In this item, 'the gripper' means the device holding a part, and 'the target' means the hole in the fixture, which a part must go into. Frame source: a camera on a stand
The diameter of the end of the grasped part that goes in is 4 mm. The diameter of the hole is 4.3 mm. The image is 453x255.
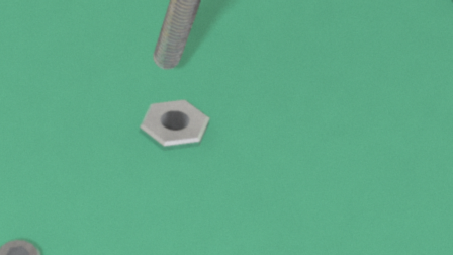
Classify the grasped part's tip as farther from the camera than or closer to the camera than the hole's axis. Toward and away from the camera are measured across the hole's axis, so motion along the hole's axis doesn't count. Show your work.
Tip at (166, 57), hole at (174, 120)
Gap along the axis ≈ 7.9 mm
Pushed straight in, it lands at (163, 98)
Its miss has a component of 20.9 px farther from the camera
Scale that way ≈ 4.59 px/mm
Offset = 20.9 / 4.59 = 4.6 mm
=> farther
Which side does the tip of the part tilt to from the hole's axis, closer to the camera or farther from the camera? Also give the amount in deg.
24 degrees farther
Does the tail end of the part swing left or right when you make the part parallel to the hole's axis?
left
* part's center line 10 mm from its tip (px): (176, 26)
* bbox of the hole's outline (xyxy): [160, 110, 189, 130]
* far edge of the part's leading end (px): (168, 45)
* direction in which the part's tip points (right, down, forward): [-0.01, 0.28, 0.96]
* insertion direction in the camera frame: [0.05, 0.66, 0.75]
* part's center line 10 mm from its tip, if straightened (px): (170, 1)
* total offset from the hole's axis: 4.9 mm
